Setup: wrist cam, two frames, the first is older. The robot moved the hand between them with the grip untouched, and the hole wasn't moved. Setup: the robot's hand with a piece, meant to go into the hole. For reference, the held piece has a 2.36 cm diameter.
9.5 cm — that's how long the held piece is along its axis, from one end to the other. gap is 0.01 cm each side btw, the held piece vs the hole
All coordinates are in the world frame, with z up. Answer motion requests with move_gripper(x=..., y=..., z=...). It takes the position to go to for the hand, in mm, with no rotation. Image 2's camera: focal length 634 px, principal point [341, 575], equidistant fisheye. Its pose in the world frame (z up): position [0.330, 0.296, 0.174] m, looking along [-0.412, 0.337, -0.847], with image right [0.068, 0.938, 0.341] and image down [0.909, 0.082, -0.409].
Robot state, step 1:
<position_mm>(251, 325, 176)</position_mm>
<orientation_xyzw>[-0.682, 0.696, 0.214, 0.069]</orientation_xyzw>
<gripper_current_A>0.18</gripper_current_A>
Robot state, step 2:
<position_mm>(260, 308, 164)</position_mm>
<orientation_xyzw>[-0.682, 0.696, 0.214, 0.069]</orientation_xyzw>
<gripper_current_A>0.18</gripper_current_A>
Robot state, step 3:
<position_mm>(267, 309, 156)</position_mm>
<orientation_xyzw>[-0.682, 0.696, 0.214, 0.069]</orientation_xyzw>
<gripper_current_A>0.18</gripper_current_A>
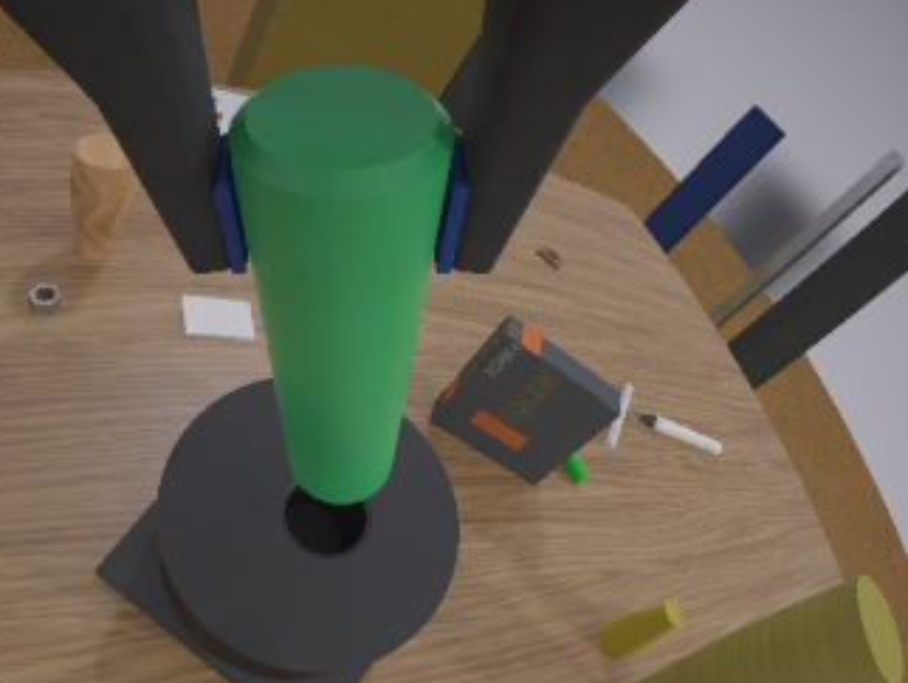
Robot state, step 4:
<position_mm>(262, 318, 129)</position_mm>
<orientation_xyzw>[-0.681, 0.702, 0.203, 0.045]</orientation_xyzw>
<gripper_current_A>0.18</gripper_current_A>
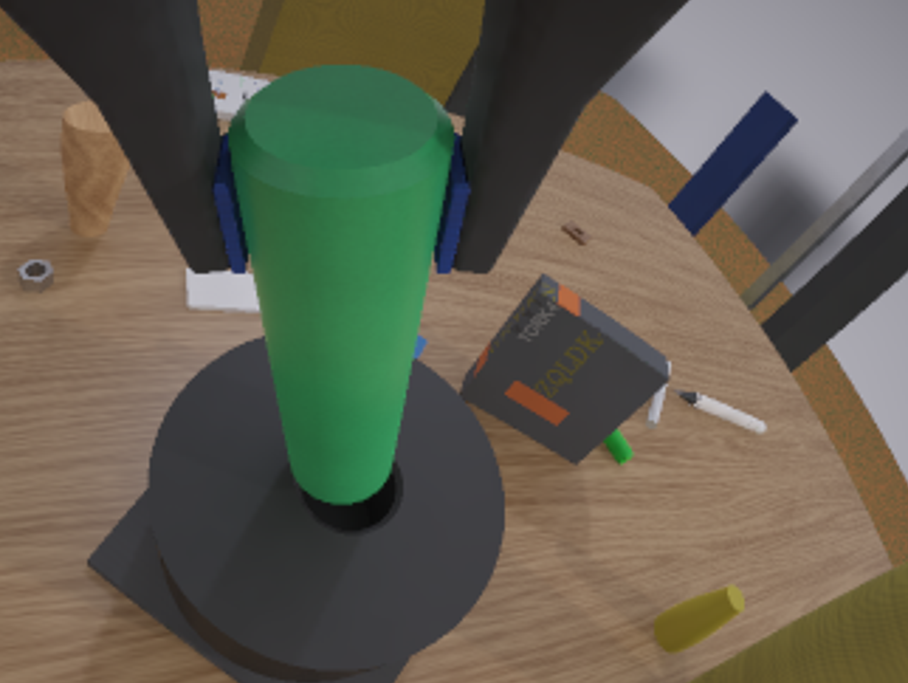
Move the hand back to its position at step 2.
move_gripper(x=260, y=308, z=164)
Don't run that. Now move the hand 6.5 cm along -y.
move_gripper(x=262, y=253, z=129)
